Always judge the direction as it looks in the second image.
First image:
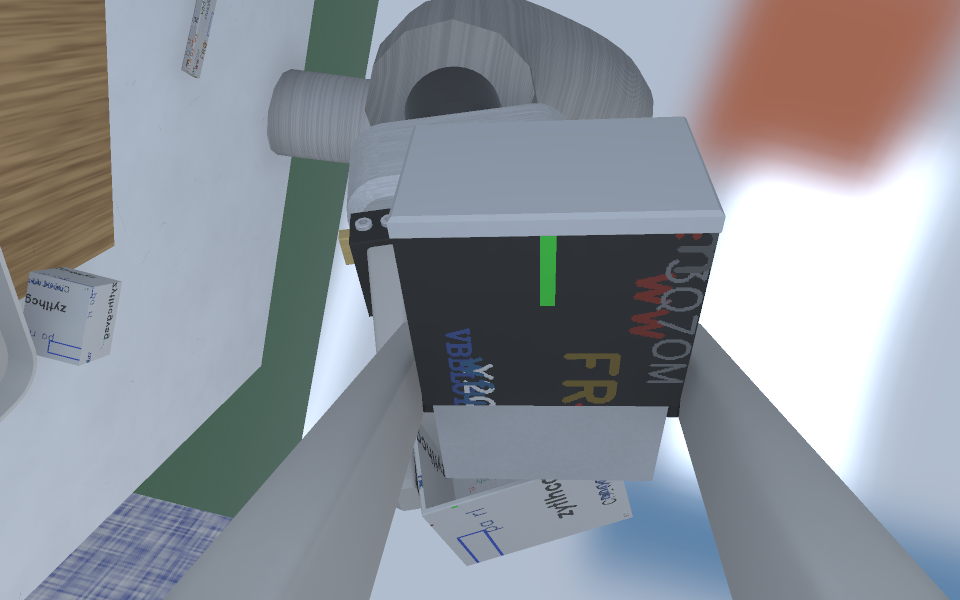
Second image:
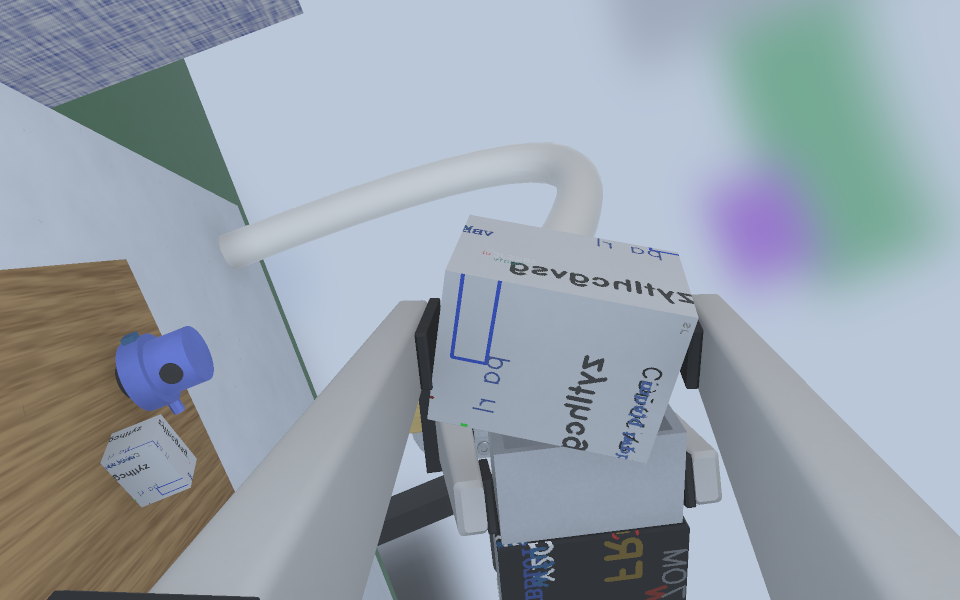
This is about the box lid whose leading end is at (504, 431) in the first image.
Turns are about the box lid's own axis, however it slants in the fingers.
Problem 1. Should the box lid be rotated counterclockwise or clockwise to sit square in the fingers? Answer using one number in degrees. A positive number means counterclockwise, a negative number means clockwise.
3
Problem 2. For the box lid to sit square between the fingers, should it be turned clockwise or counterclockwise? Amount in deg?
counterclockwise, 3 degrees
